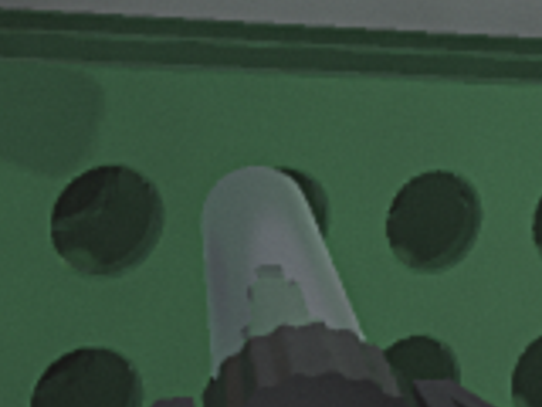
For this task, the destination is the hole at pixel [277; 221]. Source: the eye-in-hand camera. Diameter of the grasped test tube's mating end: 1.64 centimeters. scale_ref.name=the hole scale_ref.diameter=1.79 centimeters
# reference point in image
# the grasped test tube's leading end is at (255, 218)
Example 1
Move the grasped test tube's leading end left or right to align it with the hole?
Right
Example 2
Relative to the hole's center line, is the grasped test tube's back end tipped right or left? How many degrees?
19 deg left
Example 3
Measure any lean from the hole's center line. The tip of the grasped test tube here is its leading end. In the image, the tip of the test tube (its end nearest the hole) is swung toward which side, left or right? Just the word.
right
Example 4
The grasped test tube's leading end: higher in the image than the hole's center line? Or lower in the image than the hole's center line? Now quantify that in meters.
0.0078 m higher
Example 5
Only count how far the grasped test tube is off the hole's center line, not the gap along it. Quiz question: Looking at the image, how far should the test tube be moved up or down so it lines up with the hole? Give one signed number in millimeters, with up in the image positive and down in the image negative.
-7.8 mm
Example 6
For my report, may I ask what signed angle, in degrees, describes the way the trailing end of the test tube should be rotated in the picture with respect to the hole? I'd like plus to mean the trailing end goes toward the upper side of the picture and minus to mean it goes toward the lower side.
-7°
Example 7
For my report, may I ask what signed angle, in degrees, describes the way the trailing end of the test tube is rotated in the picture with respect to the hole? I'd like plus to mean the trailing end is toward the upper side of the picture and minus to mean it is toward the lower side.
+7°
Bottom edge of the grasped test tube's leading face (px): (255, 267)
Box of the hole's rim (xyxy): [227, 169, 326, 273]
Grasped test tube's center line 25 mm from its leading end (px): (265, 259)
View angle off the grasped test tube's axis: 13 deg
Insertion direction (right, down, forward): [-0.37, -0.11, 0.92]
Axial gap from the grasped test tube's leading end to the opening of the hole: 0.0183 m
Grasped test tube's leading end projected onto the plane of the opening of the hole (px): (213, 183)
